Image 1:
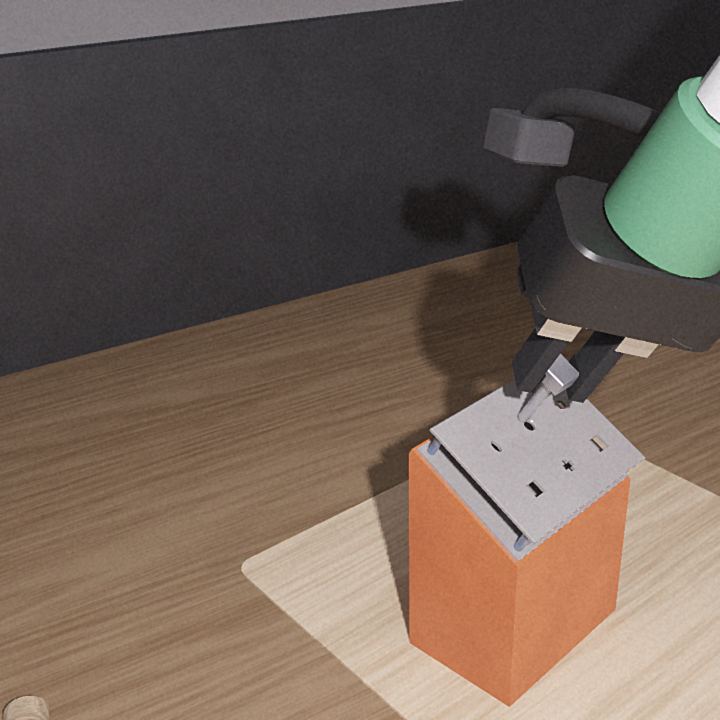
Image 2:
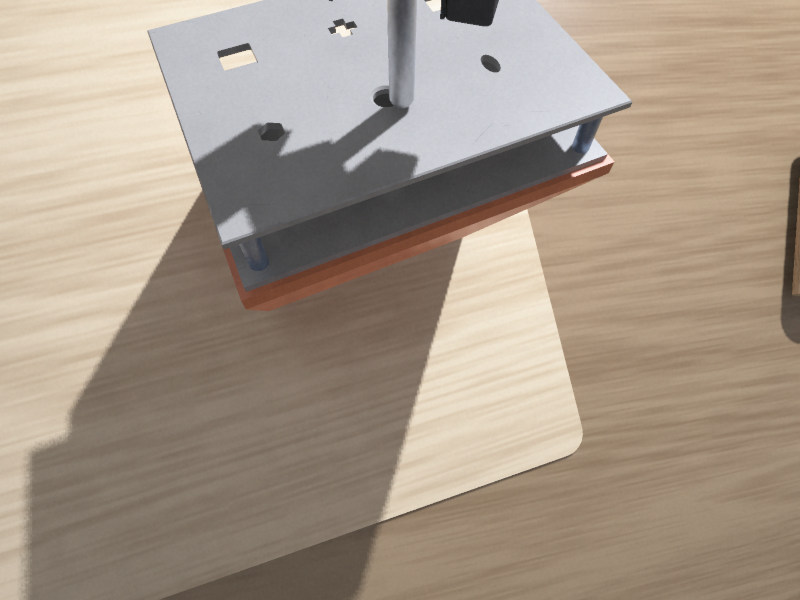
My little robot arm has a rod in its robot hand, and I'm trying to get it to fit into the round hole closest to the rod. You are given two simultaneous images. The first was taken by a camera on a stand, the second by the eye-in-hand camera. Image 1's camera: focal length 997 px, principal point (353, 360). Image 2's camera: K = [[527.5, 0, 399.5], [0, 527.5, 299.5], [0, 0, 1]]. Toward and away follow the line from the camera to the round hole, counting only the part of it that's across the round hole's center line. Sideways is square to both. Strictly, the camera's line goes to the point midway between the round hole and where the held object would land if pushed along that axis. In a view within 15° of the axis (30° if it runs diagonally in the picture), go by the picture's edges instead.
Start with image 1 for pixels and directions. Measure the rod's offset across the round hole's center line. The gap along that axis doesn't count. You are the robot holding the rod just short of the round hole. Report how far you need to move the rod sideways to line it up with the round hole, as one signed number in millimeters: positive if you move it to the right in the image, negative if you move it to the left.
+5.2 mm
